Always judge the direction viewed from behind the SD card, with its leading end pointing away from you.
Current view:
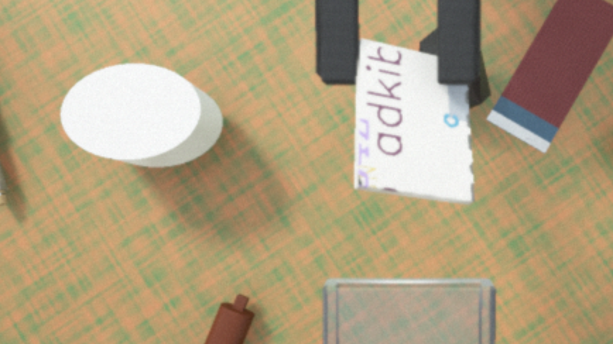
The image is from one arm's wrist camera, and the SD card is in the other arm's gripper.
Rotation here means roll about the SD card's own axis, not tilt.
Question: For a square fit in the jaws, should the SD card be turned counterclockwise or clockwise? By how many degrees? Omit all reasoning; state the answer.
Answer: 22 deg clockwise
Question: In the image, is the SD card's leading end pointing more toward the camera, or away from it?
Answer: toward
